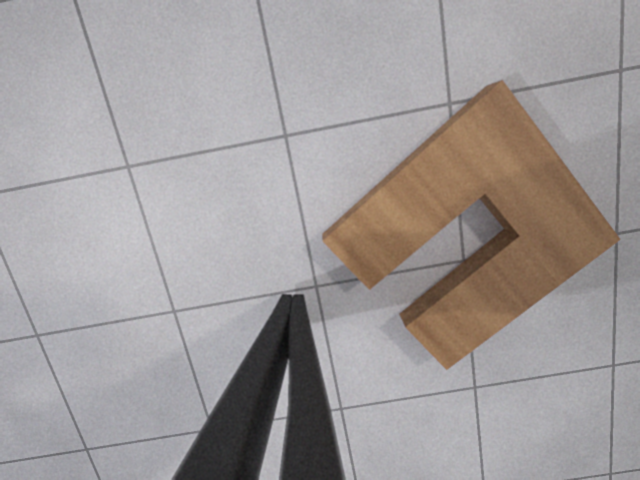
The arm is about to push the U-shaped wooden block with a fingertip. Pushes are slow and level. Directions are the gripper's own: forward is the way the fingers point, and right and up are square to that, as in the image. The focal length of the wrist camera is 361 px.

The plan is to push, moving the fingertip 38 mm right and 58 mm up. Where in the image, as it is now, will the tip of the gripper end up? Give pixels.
[399, 162]

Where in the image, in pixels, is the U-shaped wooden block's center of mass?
[472, 230]

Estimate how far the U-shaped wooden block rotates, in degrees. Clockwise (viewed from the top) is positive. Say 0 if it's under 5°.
36

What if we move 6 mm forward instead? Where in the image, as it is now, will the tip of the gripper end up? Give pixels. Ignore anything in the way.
[294, 307]
